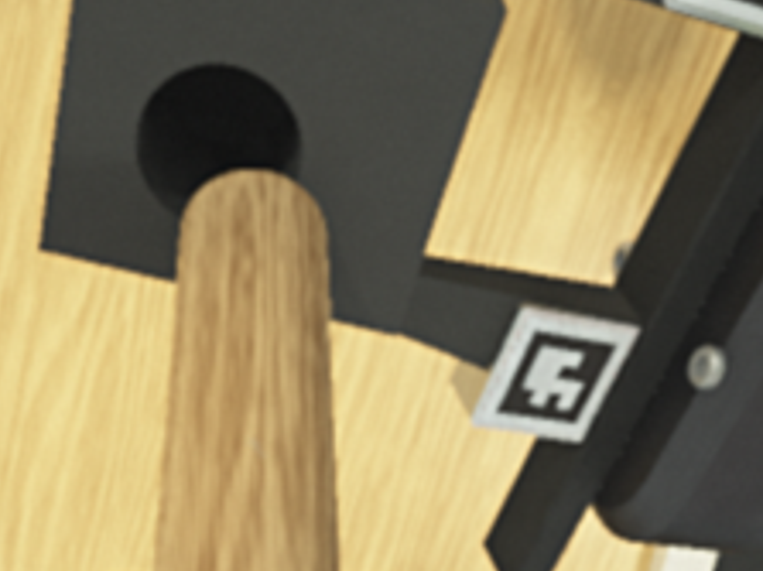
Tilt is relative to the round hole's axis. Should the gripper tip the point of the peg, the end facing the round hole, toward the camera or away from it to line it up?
Away from it
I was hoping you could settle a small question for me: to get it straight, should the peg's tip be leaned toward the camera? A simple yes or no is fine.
No
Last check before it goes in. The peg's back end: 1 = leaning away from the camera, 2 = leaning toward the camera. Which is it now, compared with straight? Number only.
1
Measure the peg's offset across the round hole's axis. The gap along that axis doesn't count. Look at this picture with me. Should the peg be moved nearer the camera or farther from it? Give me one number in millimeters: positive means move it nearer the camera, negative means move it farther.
+7.7 mm
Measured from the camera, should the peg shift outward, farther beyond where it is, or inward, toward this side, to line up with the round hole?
Inward
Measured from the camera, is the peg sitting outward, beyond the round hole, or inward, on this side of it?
Outward
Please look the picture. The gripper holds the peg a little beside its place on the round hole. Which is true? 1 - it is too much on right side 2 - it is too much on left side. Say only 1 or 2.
1
